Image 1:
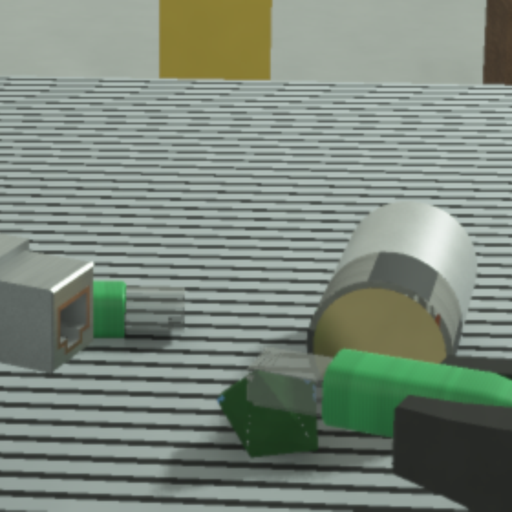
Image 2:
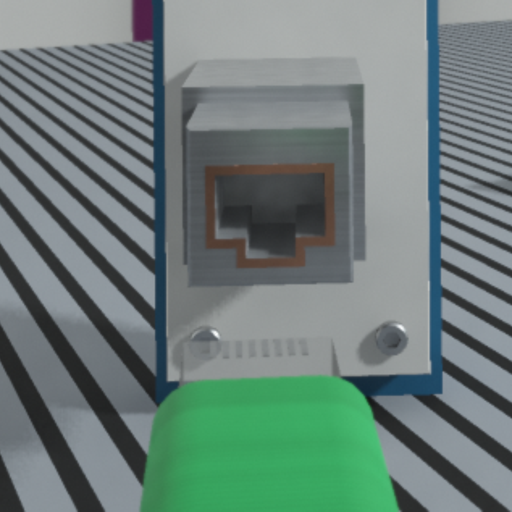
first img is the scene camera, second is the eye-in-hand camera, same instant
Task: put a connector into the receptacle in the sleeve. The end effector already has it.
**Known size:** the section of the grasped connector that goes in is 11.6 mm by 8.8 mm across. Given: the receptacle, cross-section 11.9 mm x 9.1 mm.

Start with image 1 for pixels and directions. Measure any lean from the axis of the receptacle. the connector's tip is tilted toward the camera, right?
yes
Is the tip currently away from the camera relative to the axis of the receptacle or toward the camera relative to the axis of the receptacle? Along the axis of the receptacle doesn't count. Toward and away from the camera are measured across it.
Away
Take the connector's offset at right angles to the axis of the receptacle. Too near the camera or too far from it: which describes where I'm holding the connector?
Too far from it.
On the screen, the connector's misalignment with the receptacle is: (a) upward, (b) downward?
(b) downward
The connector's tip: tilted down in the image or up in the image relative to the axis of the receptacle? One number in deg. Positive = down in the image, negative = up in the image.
+1
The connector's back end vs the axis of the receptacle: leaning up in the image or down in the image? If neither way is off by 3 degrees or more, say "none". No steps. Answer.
none
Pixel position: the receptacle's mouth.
[73, 317]
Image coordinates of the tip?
[256, 373]
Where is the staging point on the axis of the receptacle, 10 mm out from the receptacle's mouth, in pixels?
[118, 325]
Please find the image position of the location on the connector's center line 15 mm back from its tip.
[332, 386]
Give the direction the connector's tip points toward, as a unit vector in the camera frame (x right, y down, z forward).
[-0.91, -0.09, 0.41]
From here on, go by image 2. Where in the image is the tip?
[258, 380]
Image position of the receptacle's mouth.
[270, 205]
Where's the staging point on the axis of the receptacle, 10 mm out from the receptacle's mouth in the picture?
[267, 229]
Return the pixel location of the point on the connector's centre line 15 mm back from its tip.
[262, 463]
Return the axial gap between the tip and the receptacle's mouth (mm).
39.3
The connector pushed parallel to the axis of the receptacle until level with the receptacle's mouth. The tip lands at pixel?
[271, 245]
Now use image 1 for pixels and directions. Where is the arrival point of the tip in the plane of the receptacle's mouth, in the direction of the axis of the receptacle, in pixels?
[73, 337]
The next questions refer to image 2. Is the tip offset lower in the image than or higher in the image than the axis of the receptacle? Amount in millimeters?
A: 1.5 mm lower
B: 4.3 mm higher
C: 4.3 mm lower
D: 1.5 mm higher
C
